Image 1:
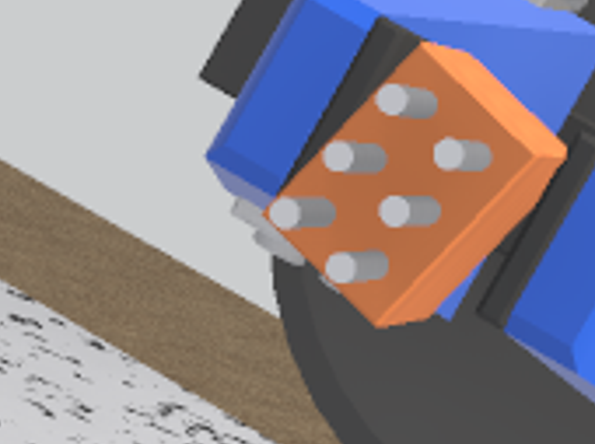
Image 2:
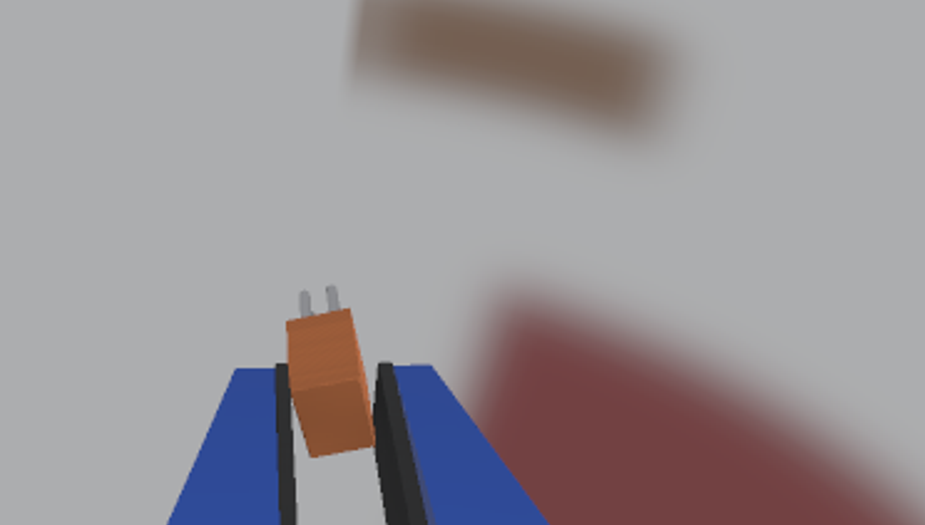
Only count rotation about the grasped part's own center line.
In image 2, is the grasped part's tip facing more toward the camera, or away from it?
Away
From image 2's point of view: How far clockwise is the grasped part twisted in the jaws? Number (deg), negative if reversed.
-14
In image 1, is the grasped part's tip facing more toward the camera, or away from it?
Toward
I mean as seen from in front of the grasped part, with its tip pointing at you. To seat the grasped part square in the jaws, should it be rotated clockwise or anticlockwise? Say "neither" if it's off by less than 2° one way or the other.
Anticlockwise
